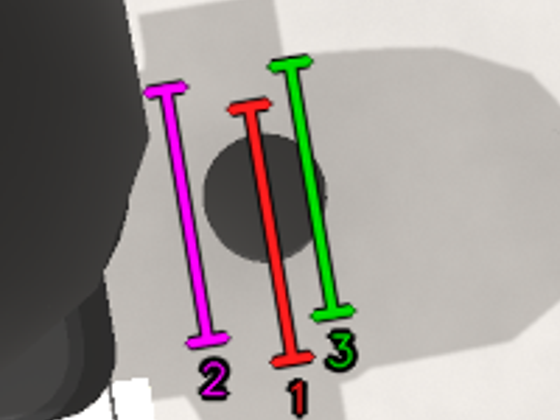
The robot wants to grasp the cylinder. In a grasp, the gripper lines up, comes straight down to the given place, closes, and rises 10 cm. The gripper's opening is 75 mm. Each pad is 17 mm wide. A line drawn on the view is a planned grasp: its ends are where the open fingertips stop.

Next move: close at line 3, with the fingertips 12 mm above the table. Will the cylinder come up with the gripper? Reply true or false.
true
